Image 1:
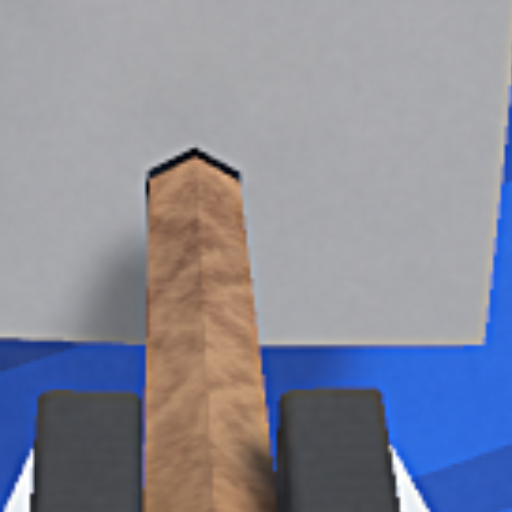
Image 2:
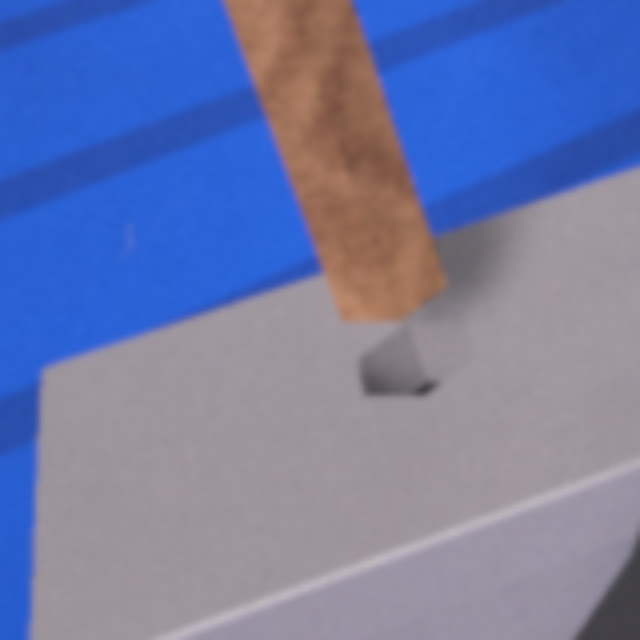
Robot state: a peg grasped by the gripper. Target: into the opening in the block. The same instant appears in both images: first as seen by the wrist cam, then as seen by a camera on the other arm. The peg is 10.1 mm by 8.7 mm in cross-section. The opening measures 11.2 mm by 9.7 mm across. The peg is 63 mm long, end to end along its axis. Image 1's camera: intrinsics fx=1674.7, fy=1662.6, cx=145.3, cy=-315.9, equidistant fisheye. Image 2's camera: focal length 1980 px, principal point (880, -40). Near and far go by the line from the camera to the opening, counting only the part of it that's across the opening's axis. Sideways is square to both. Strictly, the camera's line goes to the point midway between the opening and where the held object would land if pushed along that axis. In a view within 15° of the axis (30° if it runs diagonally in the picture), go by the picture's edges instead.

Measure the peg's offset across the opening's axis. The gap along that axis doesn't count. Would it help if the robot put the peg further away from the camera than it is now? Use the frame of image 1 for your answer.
Yes

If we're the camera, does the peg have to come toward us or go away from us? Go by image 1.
away from us
